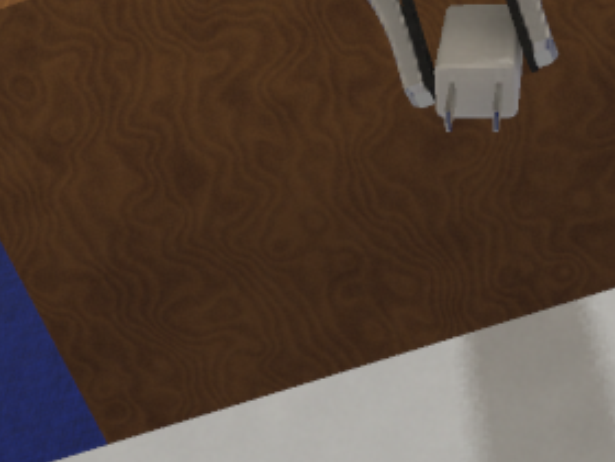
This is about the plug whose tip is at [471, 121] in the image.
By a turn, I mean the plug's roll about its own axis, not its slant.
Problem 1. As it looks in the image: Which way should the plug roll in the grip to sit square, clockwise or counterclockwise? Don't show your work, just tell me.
counterclockwise
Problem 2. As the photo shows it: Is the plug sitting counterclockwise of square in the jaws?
no
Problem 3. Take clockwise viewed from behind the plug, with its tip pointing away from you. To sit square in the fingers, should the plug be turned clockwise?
yes
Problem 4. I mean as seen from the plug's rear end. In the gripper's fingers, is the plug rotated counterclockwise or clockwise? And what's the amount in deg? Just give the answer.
counterclockwise, 17°
